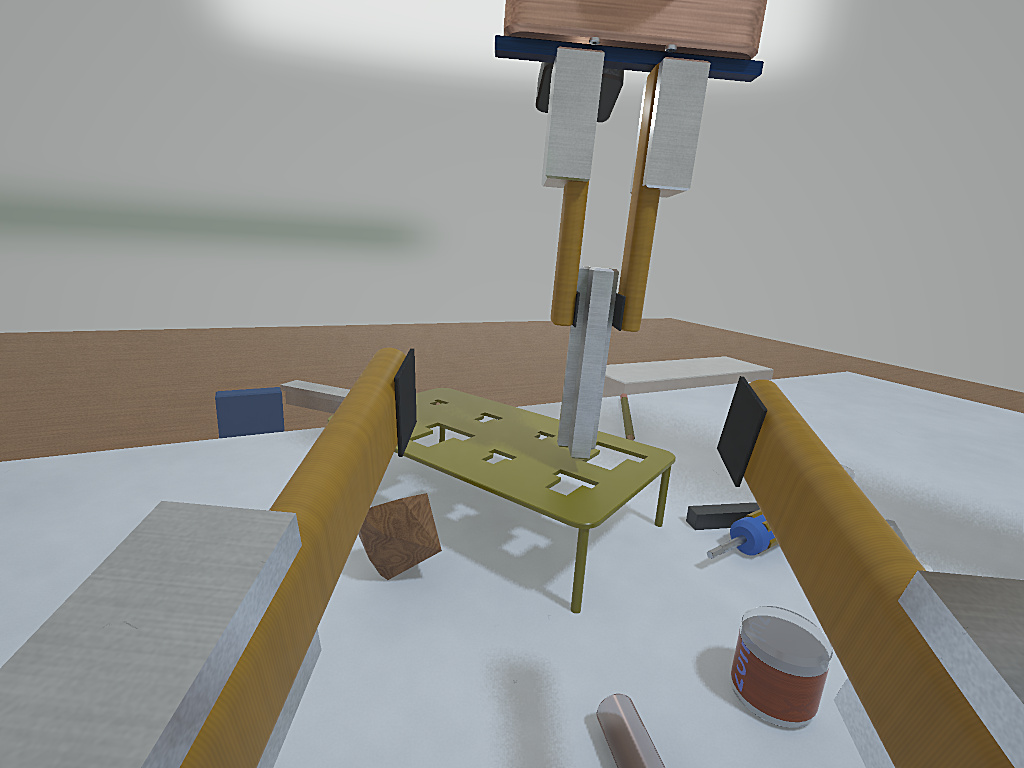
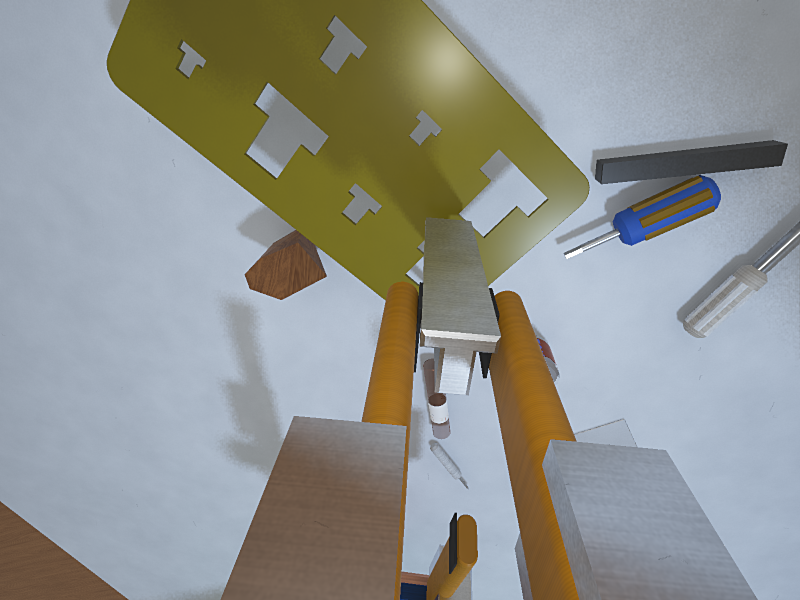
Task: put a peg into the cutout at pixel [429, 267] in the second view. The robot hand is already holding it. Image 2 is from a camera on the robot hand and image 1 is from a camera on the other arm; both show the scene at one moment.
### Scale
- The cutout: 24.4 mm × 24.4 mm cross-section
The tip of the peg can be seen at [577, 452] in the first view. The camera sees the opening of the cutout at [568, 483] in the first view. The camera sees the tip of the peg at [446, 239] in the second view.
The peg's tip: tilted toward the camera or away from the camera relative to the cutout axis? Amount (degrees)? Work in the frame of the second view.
1.0 degrees away
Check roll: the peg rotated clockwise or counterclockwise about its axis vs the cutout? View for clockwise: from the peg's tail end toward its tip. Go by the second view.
Counterclockwise
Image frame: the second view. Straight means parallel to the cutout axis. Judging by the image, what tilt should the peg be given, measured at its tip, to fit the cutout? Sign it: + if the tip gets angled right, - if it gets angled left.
1.8°
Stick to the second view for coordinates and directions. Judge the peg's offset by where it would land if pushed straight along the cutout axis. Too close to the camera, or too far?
Too close.
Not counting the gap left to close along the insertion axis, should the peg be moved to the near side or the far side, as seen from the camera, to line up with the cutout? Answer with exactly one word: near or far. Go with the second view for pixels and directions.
far
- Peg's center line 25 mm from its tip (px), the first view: [582, 409]
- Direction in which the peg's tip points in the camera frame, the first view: [-0.08, 0.97, 0.25]
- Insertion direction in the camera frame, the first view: [-0.05, 0.96, 0.27]
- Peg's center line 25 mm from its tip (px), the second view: [447, 259]
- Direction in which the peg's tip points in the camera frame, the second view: [0.06, -0.48, 0.87]
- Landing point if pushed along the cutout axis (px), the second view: [446, 232]
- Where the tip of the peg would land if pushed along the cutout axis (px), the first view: [576, 467]
